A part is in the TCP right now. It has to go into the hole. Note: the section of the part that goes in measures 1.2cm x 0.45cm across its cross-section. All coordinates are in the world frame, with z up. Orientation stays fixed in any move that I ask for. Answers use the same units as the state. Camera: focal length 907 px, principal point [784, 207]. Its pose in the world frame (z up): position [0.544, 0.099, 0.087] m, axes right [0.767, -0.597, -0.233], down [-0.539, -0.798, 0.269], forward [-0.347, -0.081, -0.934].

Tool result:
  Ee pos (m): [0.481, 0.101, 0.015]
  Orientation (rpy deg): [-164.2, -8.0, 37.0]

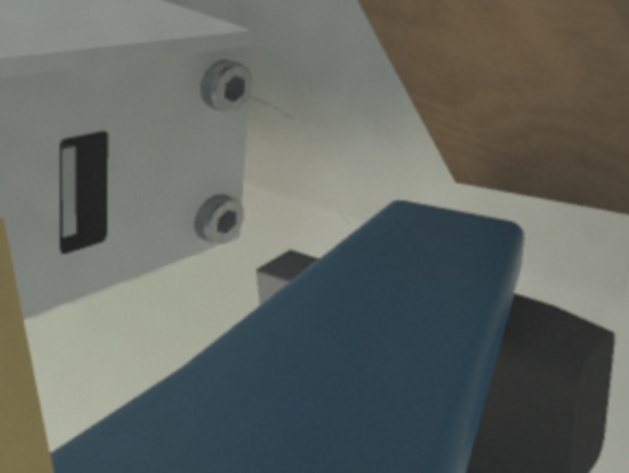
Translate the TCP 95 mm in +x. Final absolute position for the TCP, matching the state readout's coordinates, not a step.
[0.576, 0.101, 0.015]
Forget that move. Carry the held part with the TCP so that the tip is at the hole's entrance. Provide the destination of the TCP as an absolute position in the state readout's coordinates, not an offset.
[0.470, 0.123, 0.014]
